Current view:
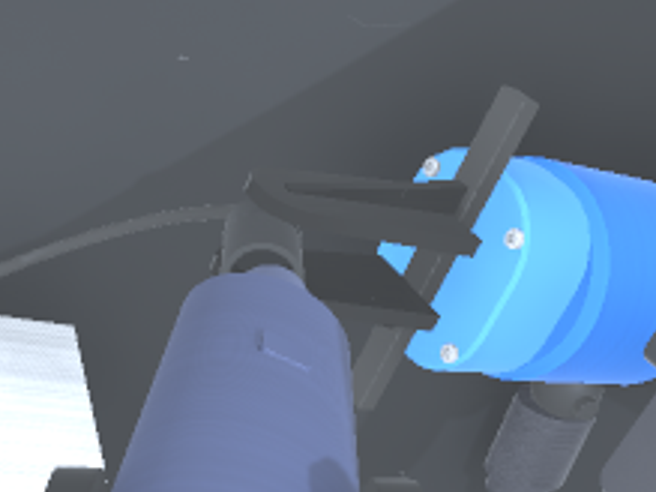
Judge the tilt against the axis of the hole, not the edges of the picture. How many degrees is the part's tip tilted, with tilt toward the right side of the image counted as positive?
3°

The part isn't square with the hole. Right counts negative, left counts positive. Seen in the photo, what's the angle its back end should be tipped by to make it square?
-3°

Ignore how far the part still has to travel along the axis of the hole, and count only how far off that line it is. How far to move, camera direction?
20.9 mm away from the camera.

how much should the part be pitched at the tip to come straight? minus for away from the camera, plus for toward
+8°

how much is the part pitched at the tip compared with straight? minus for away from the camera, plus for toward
-8°

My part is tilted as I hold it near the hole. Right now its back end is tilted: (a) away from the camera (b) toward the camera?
b

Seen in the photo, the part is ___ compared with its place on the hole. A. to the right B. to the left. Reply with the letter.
A

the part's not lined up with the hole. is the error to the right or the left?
to the right
